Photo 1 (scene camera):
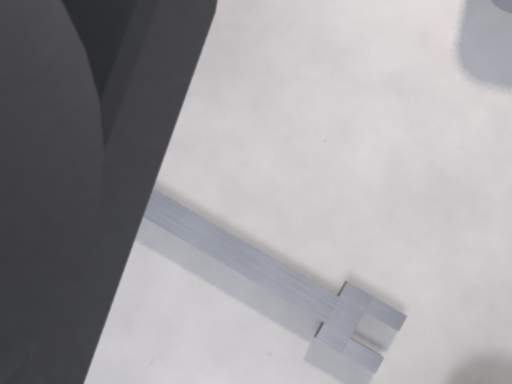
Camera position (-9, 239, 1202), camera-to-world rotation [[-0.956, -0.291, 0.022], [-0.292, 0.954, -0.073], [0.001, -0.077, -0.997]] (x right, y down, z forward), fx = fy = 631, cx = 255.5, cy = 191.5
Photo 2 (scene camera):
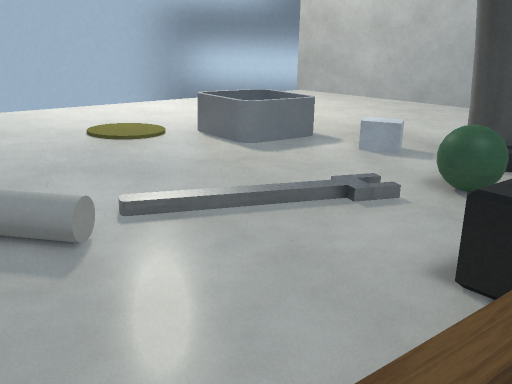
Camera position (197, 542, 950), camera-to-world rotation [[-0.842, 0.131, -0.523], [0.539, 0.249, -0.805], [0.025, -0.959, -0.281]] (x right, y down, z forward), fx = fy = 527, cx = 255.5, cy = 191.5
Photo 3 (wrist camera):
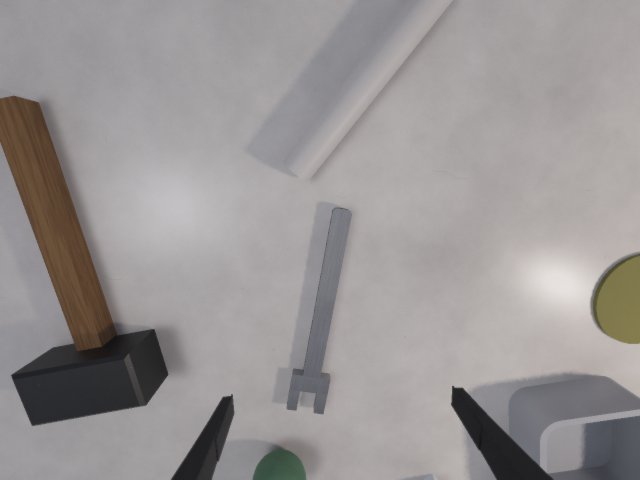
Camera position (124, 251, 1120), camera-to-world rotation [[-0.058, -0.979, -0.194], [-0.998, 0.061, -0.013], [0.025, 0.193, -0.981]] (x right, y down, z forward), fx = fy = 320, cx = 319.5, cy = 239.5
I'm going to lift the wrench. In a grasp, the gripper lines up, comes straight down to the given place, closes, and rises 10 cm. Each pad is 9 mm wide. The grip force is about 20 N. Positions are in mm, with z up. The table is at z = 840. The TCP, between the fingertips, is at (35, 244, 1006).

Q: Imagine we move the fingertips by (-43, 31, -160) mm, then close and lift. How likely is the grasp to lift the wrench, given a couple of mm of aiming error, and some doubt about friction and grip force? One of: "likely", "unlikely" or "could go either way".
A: likely
